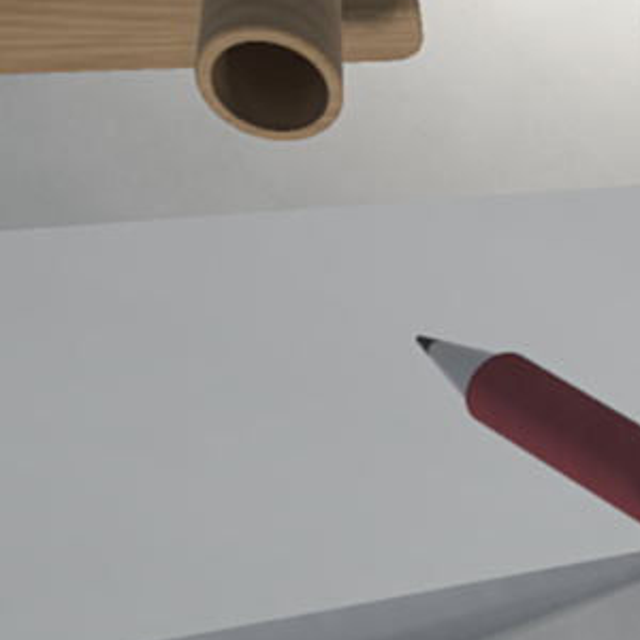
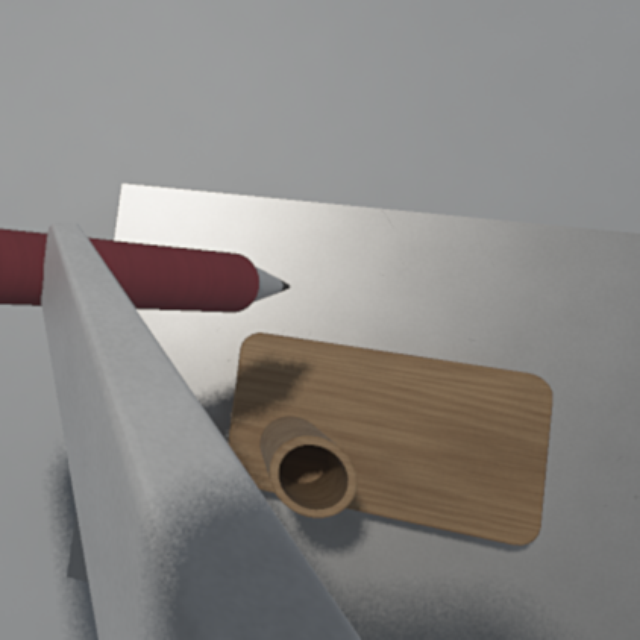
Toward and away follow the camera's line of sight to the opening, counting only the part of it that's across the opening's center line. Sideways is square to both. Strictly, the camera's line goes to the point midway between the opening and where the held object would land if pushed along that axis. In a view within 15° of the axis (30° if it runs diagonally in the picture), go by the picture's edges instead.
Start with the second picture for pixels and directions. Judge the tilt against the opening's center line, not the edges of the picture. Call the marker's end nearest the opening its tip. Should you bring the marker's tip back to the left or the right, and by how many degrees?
The left, 35°

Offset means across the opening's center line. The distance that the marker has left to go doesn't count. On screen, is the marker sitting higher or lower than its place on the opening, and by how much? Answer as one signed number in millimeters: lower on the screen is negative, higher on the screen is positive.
+42.0 mm

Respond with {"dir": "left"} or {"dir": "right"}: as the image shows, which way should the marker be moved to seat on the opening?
{"dir": "right"}

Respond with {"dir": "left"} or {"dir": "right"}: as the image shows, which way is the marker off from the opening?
{"dir": "left"}

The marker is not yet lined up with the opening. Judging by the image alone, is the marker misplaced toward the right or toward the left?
Toward the left
